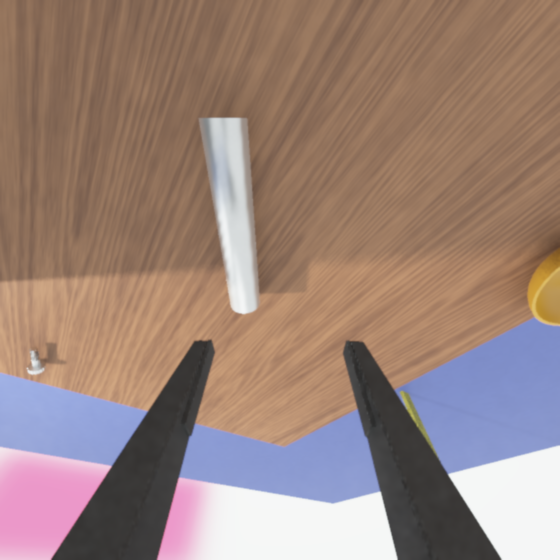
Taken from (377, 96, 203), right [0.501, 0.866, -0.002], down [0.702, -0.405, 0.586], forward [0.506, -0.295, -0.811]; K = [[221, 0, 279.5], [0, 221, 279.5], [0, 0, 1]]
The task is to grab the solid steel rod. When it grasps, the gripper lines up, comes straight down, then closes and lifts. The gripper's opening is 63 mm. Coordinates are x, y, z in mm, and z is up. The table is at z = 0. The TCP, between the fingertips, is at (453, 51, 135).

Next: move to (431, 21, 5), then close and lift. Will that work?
Yes.
